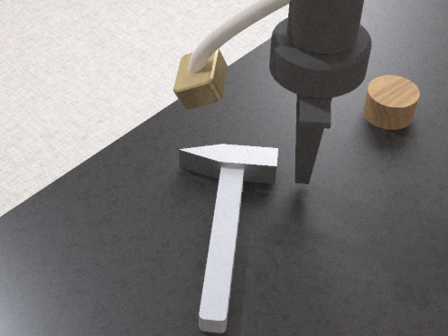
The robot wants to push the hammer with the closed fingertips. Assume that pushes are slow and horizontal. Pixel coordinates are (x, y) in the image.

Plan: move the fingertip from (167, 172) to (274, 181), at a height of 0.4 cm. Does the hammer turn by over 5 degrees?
Yes.
